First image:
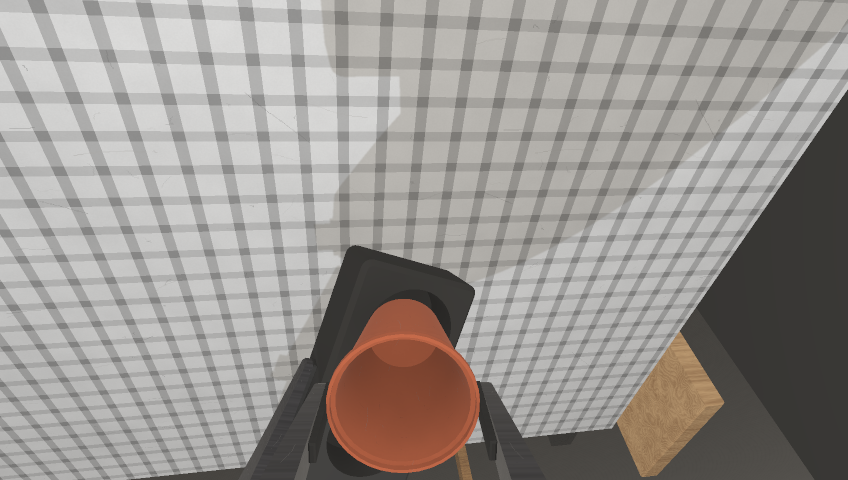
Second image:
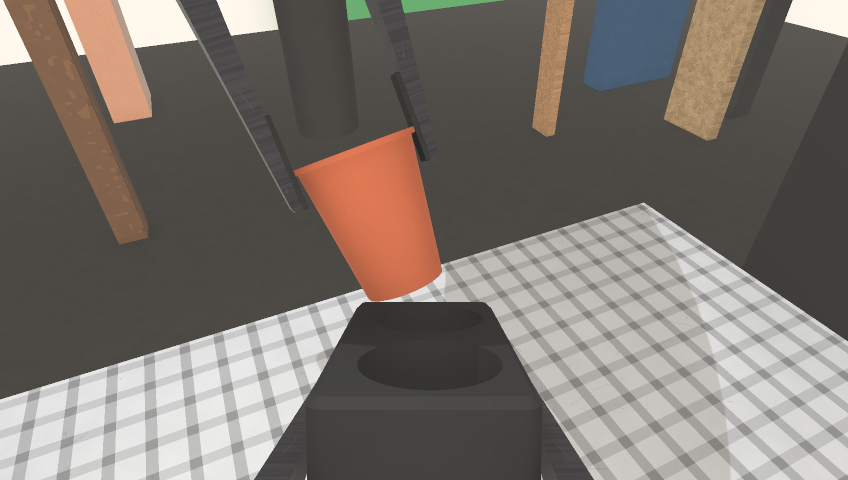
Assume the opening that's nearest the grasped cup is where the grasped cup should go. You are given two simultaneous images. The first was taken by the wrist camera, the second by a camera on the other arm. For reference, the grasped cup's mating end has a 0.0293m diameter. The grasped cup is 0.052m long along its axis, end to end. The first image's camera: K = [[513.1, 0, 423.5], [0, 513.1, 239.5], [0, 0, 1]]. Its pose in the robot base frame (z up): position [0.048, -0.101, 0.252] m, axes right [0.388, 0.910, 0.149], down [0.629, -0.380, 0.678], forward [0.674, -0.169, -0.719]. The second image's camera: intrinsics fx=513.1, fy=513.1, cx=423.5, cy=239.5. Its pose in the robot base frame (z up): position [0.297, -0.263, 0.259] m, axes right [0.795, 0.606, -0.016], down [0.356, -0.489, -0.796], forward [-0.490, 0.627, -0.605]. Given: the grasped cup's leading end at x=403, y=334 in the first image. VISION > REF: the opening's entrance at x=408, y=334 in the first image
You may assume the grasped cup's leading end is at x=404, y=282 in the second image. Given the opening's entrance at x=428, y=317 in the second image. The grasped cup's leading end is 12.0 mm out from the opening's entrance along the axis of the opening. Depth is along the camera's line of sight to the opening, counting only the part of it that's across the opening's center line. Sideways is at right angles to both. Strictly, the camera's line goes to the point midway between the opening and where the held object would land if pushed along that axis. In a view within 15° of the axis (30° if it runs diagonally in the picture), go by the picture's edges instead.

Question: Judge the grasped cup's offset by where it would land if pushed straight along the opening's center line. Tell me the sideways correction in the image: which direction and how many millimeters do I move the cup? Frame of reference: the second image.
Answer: Right, 9 mm
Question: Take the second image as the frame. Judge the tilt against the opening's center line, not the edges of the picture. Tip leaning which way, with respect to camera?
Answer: Away from the camera.
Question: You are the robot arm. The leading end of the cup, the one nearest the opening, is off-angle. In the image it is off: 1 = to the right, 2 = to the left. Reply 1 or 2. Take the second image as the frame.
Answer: 1
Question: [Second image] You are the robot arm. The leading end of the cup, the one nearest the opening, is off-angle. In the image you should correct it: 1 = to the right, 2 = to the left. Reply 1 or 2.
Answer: 2
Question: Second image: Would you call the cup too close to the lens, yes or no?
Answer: No
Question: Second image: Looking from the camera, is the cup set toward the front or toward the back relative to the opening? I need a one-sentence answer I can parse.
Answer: It is set toward the back.
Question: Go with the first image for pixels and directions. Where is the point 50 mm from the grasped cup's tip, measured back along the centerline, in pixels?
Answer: x=403, y=401
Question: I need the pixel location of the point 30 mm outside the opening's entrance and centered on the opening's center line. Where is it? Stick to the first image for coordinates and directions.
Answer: x=438, y=366
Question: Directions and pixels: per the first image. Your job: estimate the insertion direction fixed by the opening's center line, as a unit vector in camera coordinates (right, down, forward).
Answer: [-0.39, -0.23, 0.89]
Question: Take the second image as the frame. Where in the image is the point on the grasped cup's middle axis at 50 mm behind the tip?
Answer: x=355, y=154
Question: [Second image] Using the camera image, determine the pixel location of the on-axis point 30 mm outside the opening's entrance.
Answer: x=428, y=235
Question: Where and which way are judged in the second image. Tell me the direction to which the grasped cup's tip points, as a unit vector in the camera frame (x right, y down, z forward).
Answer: [0.34, 0.92, 0.20]
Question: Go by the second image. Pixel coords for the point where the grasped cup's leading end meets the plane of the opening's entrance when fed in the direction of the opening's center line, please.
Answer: x=405, y=314
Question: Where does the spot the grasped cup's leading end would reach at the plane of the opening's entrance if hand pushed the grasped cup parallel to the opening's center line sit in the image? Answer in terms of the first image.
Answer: x=393, y=322
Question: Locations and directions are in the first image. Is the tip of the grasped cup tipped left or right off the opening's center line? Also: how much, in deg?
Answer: Right, 16°
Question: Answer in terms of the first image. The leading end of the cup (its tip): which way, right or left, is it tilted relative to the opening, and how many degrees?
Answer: Right, 16°
